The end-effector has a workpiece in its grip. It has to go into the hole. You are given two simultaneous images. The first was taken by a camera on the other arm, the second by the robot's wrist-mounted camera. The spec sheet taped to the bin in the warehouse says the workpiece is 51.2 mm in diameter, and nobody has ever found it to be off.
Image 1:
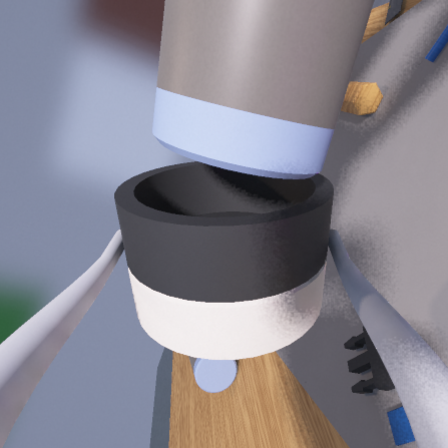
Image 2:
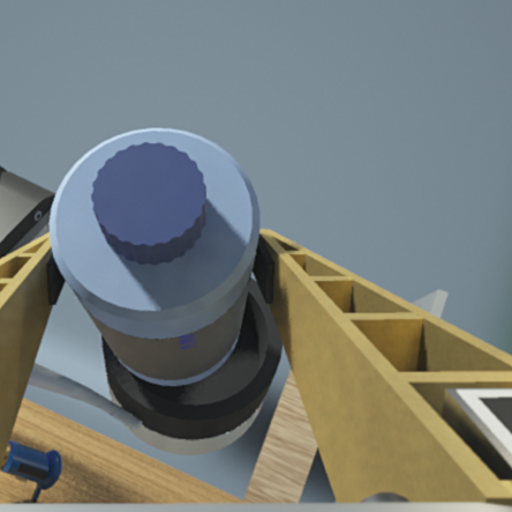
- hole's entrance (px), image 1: (225, 183)
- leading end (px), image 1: (238, 154)
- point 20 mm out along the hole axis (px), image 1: (223, 121)
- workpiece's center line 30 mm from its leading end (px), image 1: (260, 44)
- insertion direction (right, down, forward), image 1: [0.01, 0.90, 0.44]
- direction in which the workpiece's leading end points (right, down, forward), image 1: [-0.22, 0.89, 0.39]
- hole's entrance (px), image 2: (191, 330)
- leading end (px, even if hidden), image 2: (172, 317)
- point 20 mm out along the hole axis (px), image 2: (195, 305)
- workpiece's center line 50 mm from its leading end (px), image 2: (164, 273)
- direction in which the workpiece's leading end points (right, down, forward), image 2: [0.08, 0.39, 0.92]
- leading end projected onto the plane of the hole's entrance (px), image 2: (171, 330)
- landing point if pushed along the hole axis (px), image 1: (238, 189)
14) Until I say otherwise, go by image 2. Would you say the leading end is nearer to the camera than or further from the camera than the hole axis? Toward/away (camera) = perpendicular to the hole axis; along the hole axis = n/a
nearer
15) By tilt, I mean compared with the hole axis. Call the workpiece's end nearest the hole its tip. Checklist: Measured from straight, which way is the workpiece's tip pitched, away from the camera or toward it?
The tip is pitched 13° away from the camera.
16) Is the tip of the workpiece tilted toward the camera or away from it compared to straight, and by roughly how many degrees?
Away from the camera, 13°
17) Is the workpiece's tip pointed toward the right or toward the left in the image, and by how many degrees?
Toward the right, 4°
